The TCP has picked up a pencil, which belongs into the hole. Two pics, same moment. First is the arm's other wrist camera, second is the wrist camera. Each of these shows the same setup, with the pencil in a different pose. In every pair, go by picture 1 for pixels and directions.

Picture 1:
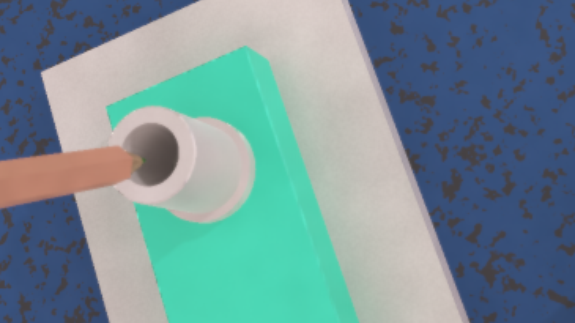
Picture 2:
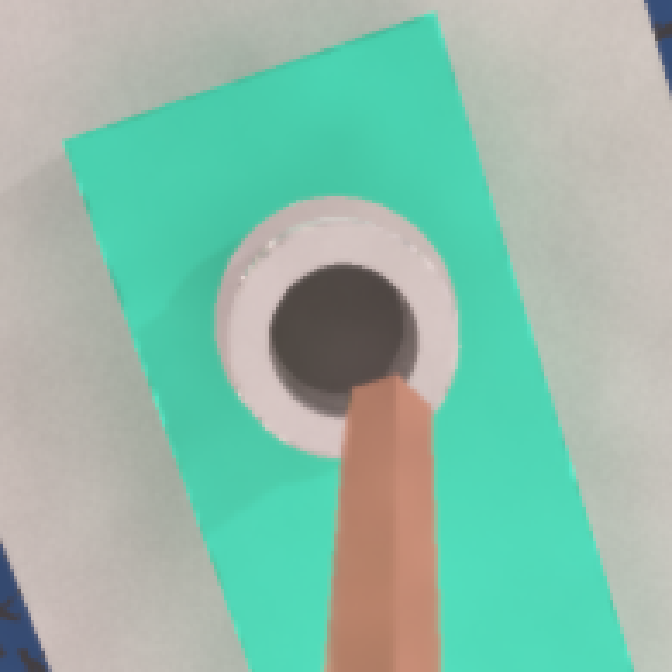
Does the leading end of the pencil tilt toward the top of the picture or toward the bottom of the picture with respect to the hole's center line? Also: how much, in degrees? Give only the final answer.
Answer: 11 degrees up
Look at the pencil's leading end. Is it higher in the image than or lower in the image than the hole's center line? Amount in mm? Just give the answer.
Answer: 2 mm lower
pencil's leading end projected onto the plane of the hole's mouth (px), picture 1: (164, 166)

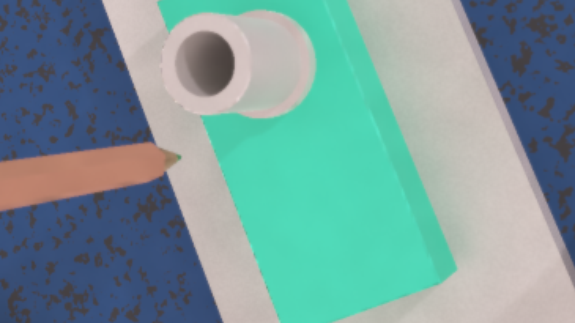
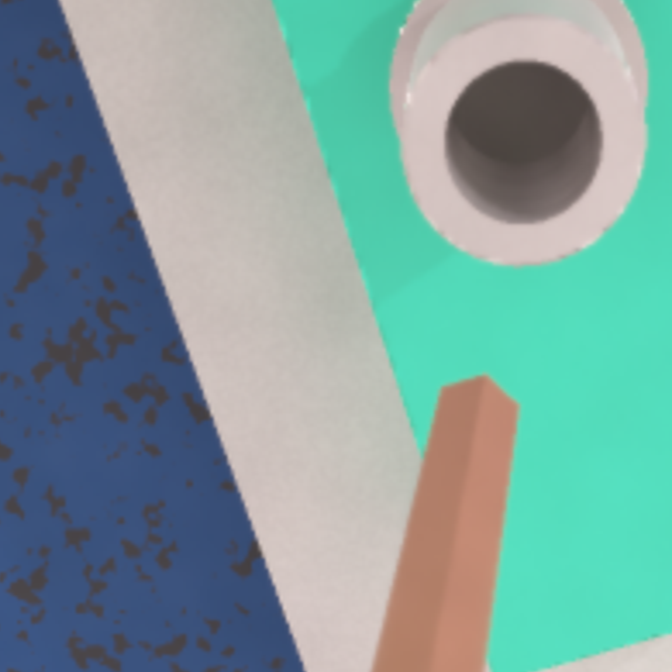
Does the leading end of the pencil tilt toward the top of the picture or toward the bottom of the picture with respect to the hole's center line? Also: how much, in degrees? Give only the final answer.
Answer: 0 degrees
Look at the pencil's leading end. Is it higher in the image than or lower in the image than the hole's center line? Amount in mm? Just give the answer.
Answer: 19 mm lower
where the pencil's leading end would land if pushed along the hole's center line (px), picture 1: (198, 154)

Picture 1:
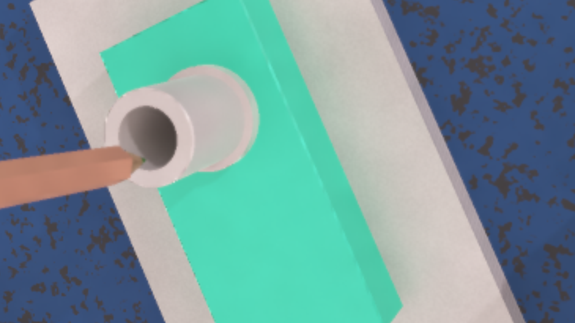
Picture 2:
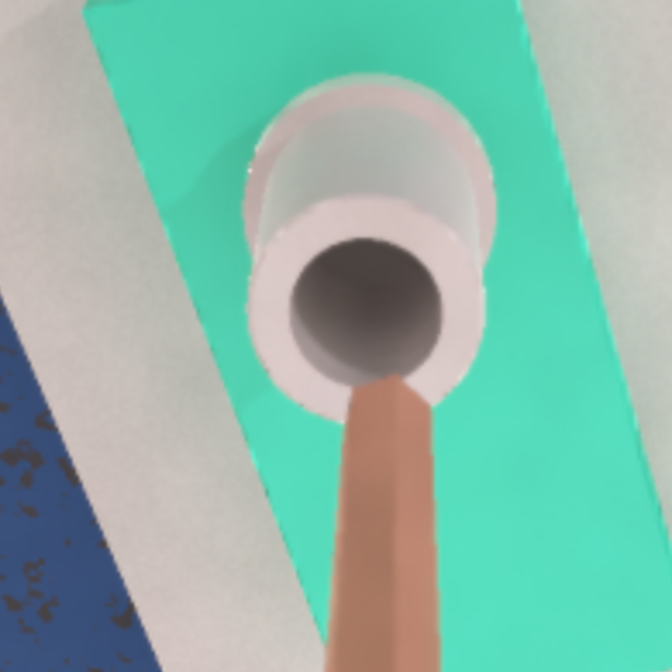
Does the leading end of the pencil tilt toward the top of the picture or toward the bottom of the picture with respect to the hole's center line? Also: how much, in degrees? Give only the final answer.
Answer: 5 degrees down
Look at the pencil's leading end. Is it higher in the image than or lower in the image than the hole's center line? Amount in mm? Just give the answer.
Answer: 4 mm lower
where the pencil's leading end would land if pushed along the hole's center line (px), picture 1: (158, 155)
